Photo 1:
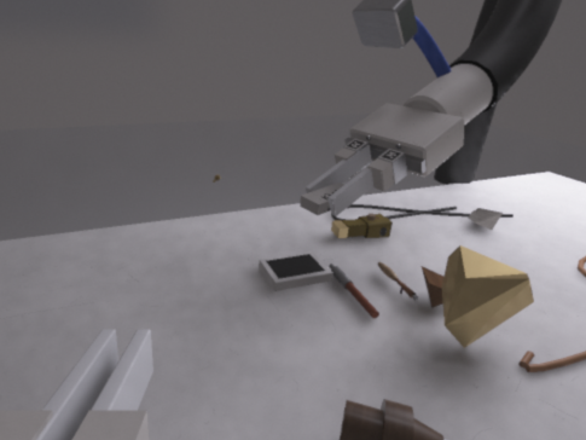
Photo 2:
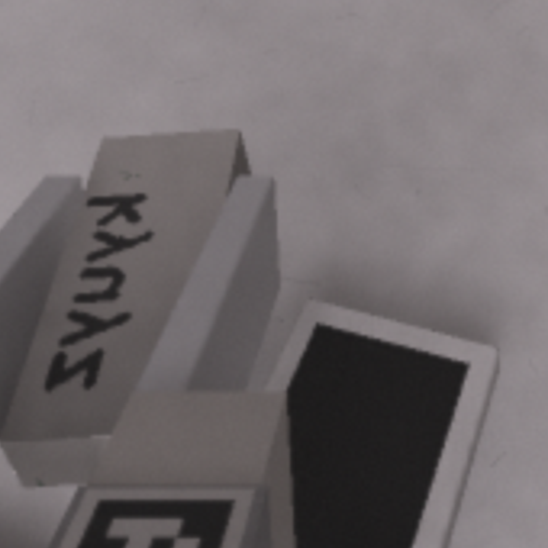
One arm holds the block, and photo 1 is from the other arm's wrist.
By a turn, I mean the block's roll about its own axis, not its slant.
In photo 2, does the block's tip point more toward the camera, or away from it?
away
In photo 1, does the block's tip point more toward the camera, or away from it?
toward
